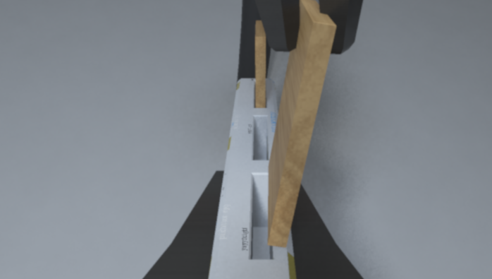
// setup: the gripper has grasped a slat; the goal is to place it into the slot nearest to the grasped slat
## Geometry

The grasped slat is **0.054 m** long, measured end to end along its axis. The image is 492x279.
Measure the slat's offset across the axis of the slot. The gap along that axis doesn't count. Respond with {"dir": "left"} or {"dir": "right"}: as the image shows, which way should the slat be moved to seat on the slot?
{"dir": "left"}
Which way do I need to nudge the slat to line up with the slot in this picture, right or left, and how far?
Left, 4 mm
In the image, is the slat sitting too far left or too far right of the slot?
Right
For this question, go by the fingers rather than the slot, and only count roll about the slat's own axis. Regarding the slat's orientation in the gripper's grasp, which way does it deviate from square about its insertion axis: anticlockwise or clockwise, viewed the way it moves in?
Anticlockwise
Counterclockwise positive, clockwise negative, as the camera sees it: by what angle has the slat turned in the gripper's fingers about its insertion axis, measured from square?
32°
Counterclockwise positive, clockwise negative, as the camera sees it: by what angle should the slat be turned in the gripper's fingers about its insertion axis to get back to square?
-32°
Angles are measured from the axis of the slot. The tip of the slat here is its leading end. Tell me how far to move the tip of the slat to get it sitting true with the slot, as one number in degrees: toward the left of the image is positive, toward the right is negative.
-9°
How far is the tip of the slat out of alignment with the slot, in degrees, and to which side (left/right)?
9 degrees, left
